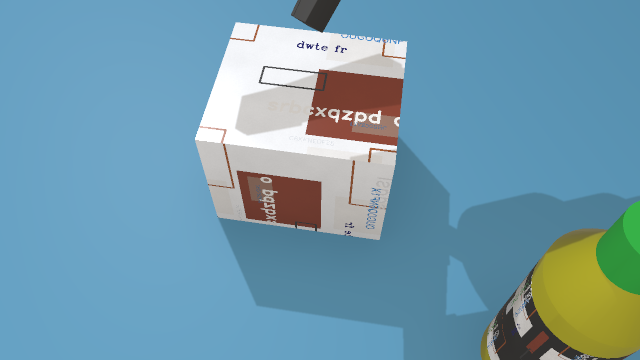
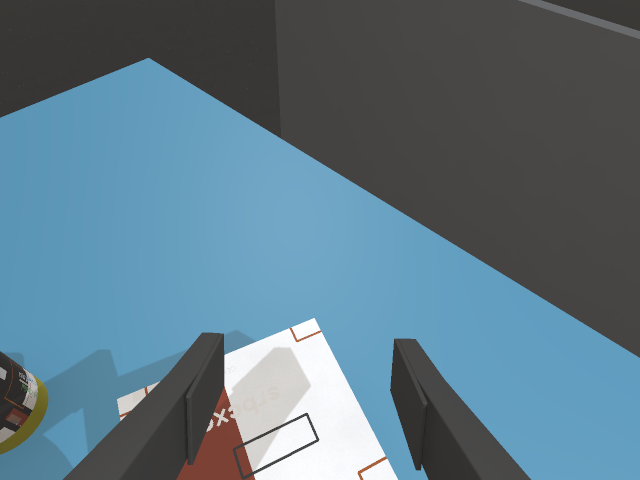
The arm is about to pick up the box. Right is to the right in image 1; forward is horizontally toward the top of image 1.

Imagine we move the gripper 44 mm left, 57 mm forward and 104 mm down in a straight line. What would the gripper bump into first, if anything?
The box
